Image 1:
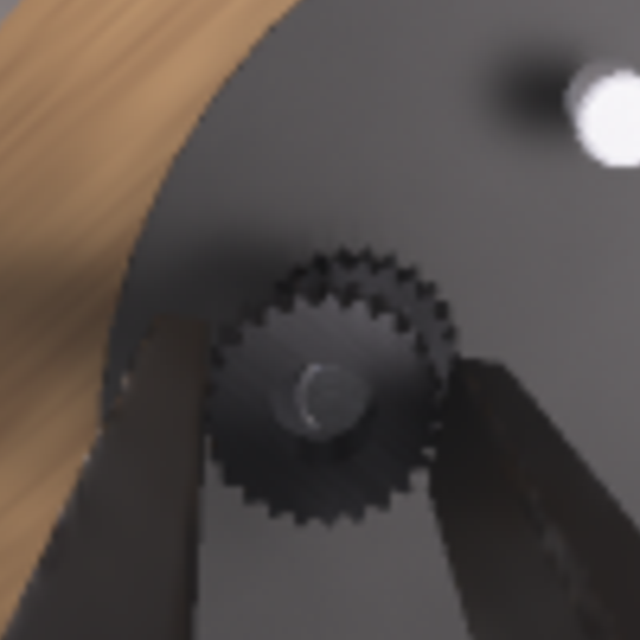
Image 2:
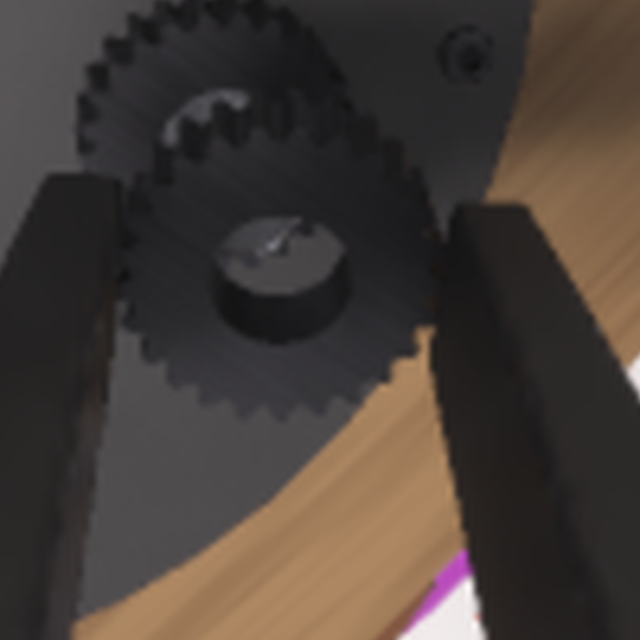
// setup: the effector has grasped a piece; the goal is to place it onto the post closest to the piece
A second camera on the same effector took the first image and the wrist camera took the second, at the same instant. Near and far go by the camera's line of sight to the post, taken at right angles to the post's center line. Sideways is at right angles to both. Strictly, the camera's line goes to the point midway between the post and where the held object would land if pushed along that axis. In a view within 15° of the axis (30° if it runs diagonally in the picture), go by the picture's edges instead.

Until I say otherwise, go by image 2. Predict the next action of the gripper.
Tilt the piece's tail end 9° right and 4° to the far side, pivoting on its leading end. Shift the piece 2 mm left and 2 mm to the near side. Then guide it straight on.
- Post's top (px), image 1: (340,398)
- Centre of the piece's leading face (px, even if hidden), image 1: (318,390)
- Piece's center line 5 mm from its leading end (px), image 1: (321,403)
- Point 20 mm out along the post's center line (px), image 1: (323,453)
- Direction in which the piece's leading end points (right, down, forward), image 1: [-0.05, -0.27, 0.96]
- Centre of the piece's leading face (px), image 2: (277,234)
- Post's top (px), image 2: (245,208)
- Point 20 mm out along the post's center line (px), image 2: (286,313)
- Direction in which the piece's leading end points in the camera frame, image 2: [0.03, -0.33, 0.94]
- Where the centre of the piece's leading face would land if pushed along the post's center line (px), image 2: (272,222)
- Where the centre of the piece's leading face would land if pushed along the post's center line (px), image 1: (321,383)
